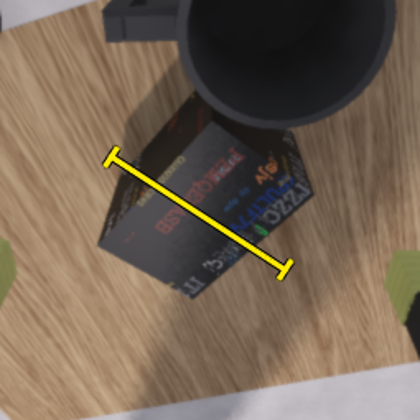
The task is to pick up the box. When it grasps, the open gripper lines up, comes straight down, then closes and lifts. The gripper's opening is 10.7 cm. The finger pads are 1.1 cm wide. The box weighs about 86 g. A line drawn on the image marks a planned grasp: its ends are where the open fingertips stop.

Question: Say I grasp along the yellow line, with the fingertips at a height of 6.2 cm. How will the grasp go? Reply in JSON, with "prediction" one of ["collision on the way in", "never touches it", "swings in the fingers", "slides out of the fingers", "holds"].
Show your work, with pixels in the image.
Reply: Open fingertips: [111, 156] and [285, 269]
Way in: clear.
Between the pads: nothing. They close 0.3 cm short of it.
Answer: {"prediction": "never touches it"}
